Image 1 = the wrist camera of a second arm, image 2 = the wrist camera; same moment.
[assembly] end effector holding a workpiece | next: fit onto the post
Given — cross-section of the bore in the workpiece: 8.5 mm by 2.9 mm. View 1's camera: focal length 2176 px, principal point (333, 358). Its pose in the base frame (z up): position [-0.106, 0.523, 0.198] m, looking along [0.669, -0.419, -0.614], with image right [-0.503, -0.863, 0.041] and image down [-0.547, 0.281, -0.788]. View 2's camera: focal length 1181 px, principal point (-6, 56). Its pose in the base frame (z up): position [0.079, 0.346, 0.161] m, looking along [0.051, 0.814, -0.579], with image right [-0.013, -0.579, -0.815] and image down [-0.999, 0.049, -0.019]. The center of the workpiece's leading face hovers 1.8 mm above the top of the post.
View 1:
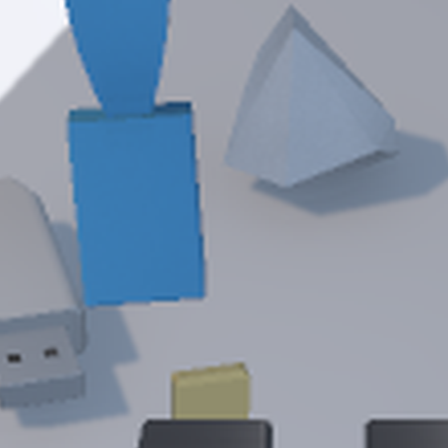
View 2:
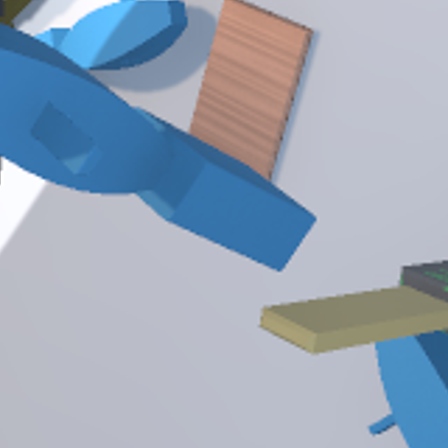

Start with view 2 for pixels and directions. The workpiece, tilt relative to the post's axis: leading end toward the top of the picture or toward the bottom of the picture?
Down

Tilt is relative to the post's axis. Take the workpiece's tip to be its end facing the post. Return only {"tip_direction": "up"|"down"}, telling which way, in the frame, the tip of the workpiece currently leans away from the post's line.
{"tip_direction": "down"}

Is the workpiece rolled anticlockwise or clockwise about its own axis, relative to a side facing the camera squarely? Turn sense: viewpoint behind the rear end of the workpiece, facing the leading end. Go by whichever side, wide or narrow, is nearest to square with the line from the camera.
Clockwise

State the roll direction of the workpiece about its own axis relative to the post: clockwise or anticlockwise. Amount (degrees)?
13 degrees clockwise

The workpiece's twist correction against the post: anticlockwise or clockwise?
The twist correction is anticlockwise.

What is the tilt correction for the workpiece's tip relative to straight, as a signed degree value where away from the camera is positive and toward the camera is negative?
-9°
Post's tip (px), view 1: (210, 370)
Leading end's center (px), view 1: (146, 294)
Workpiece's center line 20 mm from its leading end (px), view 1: (129, 113)
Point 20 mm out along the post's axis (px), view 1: (211, 213)
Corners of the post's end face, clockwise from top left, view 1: (177, 371), (240, 362), (243, 369), (180, 378)
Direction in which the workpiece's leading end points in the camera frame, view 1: [0.06, 0.95, 0.31]
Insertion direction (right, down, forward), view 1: [-0.04, 0.79, 0.61]
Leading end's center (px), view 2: (262, 216)
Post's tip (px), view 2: (283, 330)
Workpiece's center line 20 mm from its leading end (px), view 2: (151, 161)
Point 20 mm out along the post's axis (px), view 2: (154, 353)
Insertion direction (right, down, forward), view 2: [0.81, 0.02, 0.58]
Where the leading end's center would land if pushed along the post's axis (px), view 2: (273, 215)
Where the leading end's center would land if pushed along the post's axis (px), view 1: (146, 307)
